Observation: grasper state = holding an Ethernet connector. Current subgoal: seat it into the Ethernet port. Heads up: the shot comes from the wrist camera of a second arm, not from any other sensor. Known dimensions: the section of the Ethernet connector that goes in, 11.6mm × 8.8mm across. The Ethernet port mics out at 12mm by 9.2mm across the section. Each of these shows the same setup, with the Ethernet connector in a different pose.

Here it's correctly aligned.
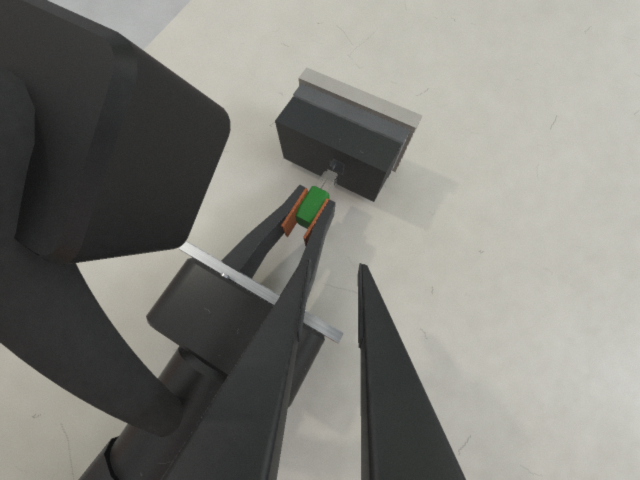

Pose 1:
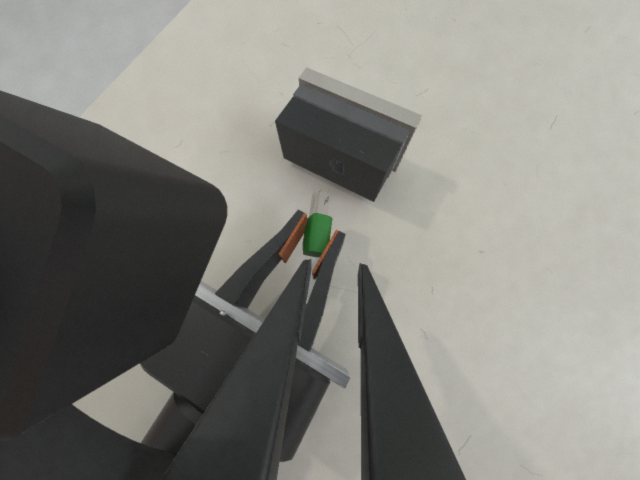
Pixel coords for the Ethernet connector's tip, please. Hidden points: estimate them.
[322, 195]

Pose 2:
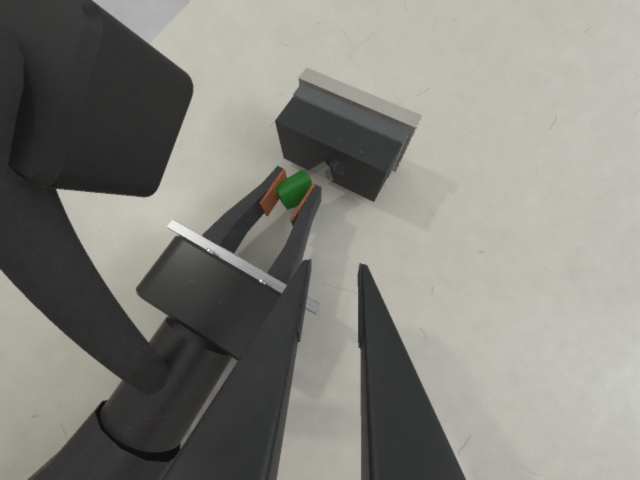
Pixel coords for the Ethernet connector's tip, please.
[328, 170]

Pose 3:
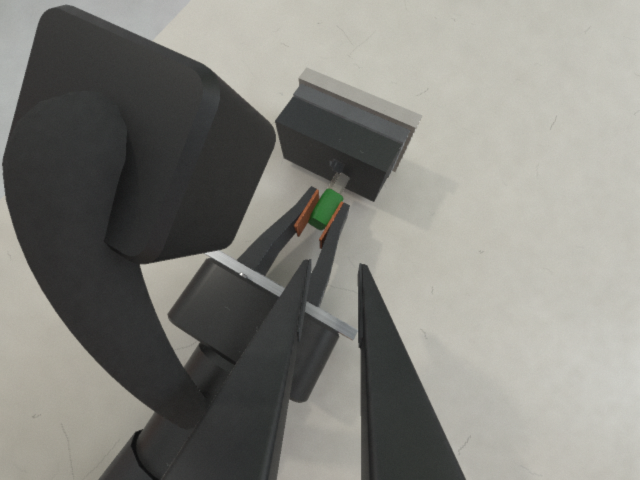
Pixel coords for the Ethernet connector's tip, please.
[342, 178]

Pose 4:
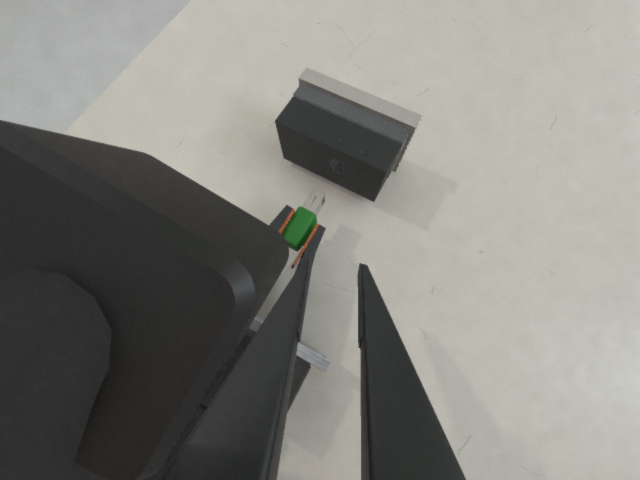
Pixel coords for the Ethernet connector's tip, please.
[320, 195]

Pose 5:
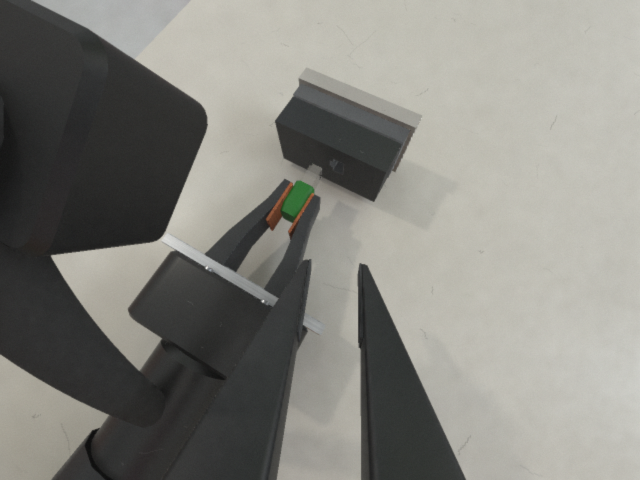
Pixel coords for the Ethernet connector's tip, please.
[317, 170]

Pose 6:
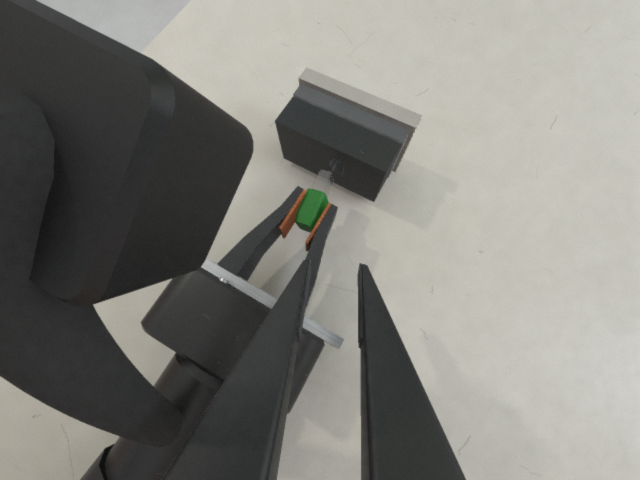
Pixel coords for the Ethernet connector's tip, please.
[328, 175]

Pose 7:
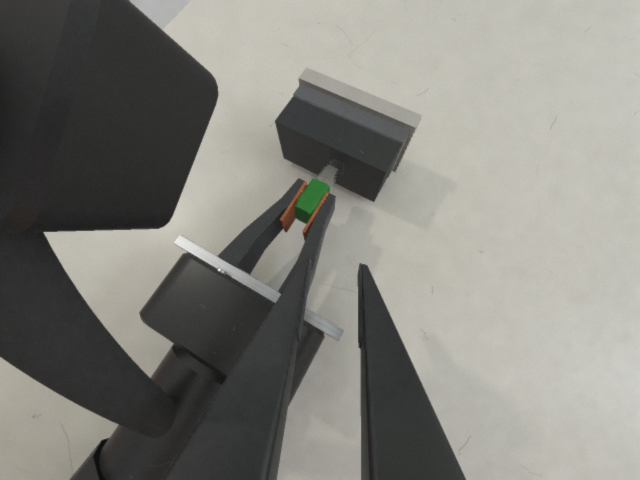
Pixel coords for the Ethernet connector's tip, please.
[332, 172]
